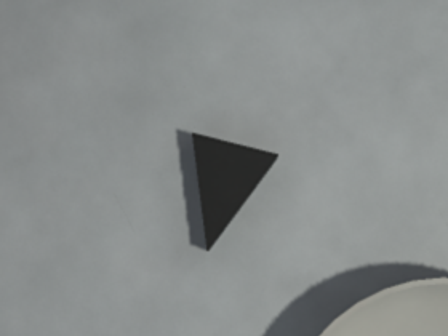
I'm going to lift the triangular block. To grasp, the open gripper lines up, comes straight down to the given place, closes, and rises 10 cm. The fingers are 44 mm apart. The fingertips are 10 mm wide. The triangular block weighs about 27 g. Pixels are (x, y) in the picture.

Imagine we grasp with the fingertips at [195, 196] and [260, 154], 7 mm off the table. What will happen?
A finger hits the triangular block on the way in.
